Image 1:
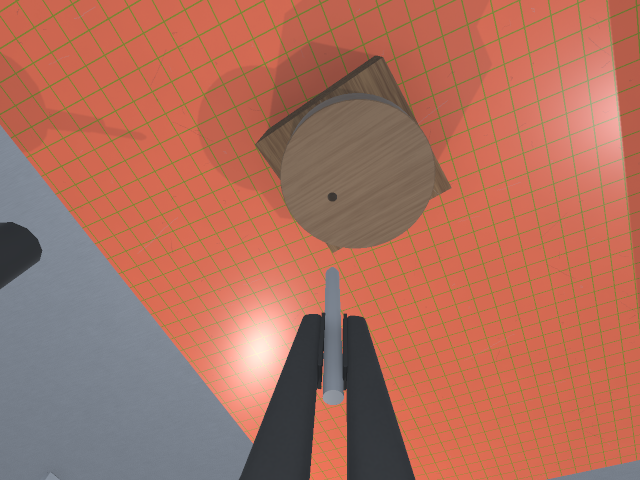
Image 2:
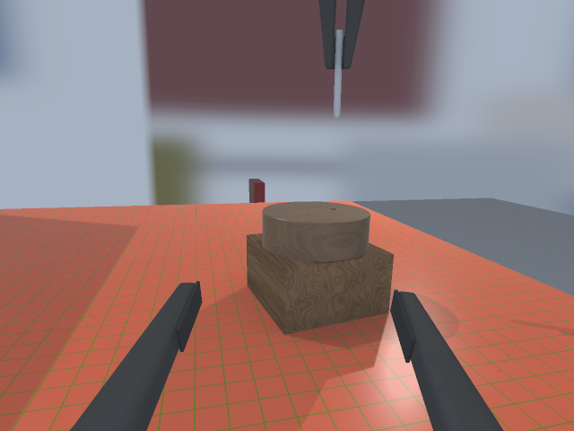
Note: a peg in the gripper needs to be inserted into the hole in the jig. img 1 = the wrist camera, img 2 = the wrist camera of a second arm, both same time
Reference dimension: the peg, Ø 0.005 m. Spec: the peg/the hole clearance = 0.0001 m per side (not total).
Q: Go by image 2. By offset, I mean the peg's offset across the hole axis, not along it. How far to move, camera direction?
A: 3 mm toward the camera.

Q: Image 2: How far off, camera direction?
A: 3 mm too far from the camera.
